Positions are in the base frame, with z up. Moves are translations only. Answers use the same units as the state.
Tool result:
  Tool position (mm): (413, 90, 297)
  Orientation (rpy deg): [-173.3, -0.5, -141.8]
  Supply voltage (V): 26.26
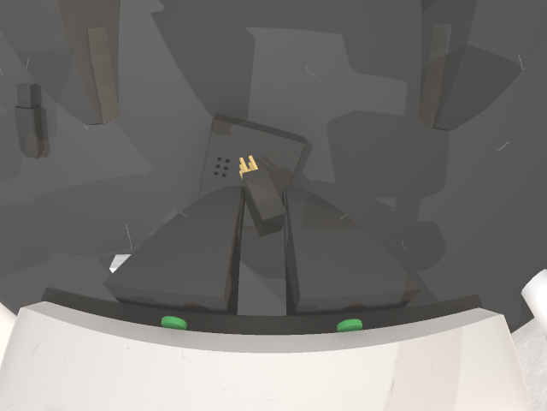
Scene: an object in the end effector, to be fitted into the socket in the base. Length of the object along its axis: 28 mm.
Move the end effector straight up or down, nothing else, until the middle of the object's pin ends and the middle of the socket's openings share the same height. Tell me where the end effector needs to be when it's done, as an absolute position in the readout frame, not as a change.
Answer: (413, 90, 289)
